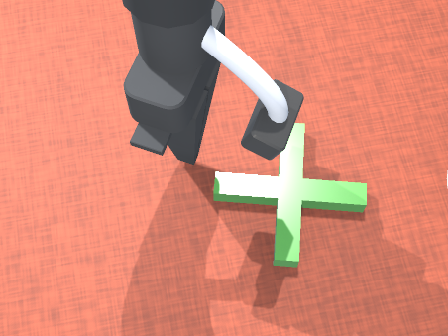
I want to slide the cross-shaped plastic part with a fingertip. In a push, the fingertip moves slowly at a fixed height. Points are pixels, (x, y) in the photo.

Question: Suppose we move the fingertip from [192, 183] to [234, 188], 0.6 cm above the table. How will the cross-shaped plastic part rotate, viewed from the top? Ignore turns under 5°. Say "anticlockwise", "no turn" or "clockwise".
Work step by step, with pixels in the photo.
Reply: In the photo, it goes mostly right.
The center of mass is at [289, 192].
The push's line passes through the center of mass.
Pushing right, through the center of mass, slides it with almost no turn.
Answer: no turn
